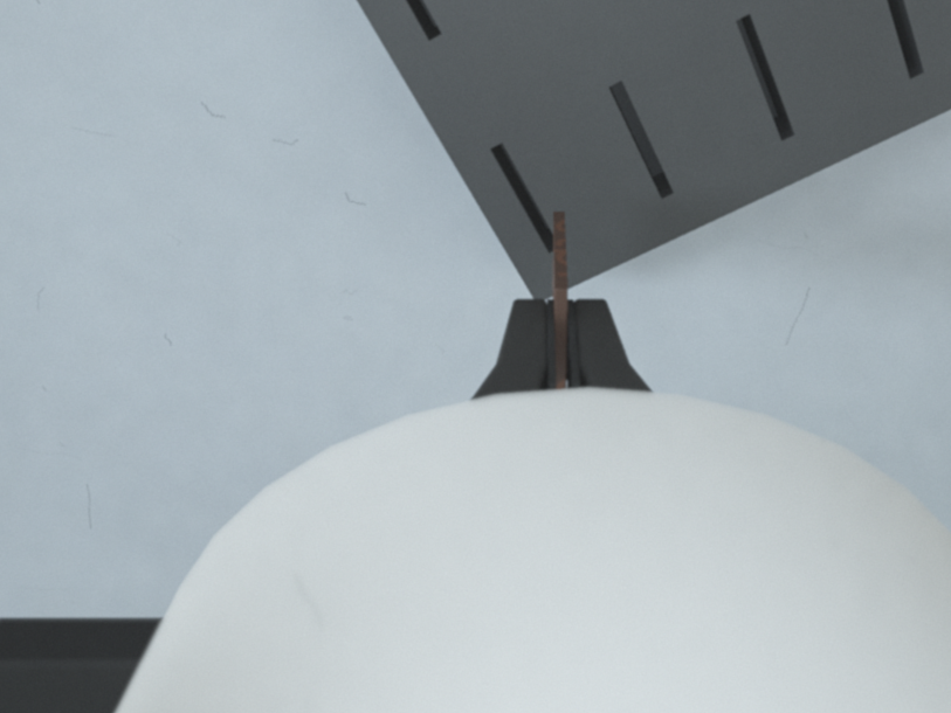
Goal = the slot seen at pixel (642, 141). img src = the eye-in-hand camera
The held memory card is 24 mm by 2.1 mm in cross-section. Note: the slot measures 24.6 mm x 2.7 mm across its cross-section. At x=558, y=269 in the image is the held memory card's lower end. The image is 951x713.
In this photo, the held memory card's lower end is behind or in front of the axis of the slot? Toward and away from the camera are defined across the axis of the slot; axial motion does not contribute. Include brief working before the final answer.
Leading end at x=558, y=269, slot at x=642, y=141
Gap along the axis ≈ 8.7 mm
Pushed straight in, it lands at x=556, y=250
Its miss has a component of 86.1 px away from the viewer
Scale that way ≈ 4.8 px/mm
Offset = 86.1 / 4.8 = 17.9 mm
Answer: Behind
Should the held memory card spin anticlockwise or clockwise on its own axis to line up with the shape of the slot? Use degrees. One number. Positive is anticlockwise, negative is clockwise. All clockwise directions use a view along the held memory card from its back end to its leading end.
27
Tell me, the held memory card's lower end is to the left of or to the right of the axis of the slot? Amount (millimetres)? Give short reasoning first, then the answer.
Leading end at x=558, y=269, slot at x=642, y=141
Gap along the axis ≈ 8.7 mm
Pushed straight in, it lands at x=556, y=250
Its miss has a component of 106.7 px to the left
Scale that way ≈ 5.13 px/mm
Offset = 106.7 / 5.13 = 20.8 mm
Answer: 20.8 mm left
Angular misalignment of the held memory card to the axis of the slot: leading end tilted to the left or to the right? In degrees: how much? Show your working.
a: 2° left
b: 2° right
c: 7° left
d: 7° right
Leading end at x=558, y=269
30 mm back along its center line: x=560, y=349
If it were straight, that would be at x=565, y=348
The difference has a component of 5.4 px to the left
At about 6.07 px/mm, that's 5.4 / 6.07 = 0.9 mm
Its back end leans asin(0.9 / 30) = 2° that way, so its leading end points to the right
Answer: b
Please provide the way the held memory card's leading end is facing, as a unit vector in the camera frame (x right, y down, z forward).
[0.01, -0.52, 0.86]
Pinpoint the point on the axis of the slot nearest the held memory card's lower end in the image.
x=648, y=156
